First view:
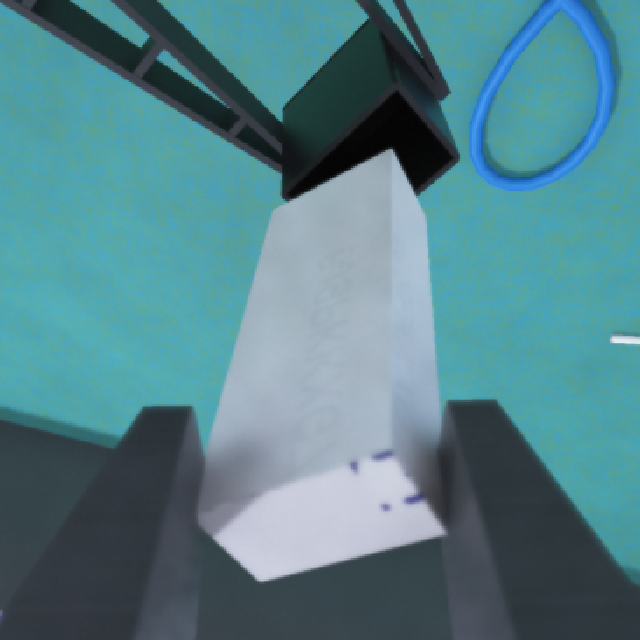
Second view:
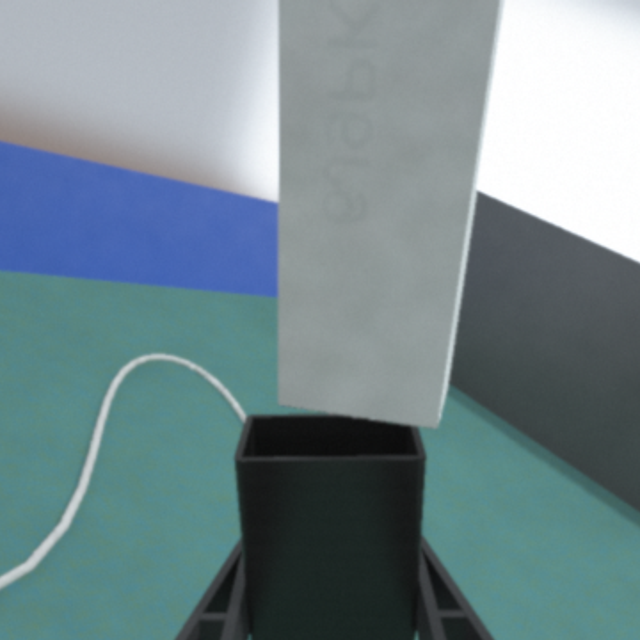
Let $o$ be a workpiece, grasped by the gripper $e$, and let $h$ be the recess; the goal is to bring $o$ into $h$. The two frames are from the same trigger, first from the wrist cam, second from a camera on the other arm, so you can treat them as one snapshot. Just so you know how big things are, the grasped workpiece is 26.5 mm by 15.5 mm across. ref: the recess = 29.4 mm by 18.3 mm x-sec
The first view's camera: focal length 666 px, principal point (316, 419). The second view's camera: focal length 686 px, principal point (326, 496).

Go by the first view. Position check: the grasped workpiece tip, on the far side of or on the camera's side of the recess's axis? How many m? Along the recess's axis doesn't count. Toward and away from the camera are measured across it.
far side, 0.0034 m
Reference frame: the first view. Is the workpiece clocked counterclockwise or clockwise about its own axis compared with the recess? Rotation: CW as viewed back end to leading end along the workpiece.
clockwise
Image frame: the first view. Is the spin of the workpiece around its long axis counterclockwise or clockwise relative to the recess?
clockwise
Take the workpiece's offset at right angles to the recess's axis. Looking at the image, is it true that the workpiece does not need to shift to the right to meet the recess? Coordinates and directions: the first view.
No
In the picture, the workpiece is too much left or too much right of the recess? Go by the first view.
Too much left
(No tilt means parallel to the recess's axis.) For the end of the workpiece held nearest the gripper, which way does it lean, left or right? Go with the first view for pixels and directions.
left
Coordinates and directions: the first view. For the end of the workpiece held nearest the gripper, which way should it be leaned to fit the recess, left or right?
right
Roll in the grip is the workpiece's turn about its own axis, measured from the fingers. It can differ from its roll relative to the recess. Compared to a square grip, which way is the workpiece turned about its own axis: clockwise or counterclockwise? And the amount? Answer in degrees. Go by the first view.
counterclockwise, 29°
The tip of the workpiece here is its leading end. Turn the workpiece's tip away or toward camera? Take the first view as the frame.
toward
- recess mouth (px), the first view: (368, 176)
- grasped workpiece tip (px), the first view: (348, 212)
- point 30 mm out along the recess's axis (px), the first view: (383, 257)
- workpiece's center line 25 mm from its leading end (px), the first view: (341, 280)
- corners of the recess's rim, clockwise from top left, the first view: (286, 193), (396, 89), (454, 158), (345, 248)
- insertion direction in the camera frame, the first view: [-0.03, -0.72, 0.69]
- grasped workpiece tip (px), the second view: (365, 397)
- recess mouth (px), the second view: (330, 434)
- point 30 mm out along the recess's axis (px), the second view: (327, 257)
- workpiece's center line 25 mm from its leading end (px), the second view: (376, 248)
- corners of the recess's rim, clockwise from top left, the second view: (252, 416), (408, 414), (419, 455), (241, 457)
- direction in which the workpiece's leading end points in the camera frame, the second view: [-0.04, 0.83, 0.56]
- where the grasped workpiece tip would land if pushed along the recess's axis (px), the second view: (364, 434)
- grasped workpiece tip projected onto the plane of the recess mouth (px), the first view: (346, 196)
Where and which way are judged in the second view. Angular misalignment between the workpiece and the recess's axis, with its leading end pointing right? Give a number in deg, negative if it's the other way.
-3
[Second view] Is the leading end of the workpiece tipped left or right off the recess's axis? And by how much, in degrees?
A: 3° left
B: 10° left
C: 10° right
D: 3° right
A
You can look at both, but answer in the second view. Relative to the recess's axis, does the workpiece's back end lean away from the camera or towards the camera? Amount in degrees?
towards, 6°
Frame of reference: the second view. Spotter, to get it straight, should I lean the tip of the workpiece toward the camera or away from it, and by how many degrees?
Toward the camera, 6°
